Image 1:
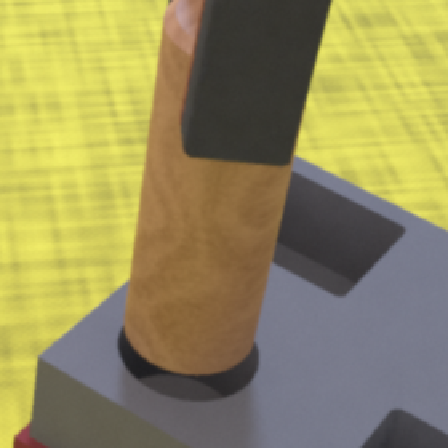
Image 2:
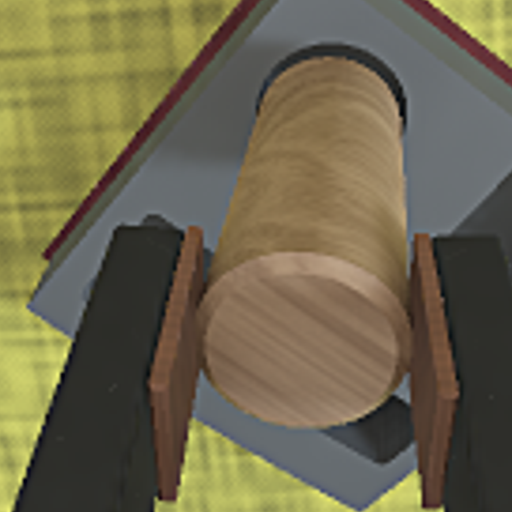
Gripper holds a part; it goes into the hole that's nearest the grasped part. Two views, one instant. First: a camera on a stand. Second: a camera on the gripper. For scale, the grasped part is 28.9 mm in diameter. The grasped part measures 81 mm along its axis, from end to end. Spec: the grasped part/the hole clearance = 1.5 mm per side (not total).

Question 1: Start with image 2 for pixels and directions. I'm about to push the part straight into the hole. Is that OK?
Yes. It's lined up and straight, so slide it straight in.
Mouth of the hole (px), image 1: (188, 349)
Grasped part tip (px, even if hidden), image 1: (188, 332)
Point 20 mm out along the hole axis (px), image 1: (202, 282)
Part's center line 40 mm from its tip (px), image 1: (213, 192)
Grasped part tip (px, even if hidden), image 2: (329, 120)
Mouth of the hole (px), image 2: (331, 114)
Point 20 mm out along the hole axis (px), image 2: (330, 155)
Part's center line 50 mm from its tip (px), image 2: (315, 239)
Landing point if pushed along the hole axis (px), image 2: (330, 110)
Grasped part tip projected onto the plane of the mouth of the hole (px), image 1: (185, 350)
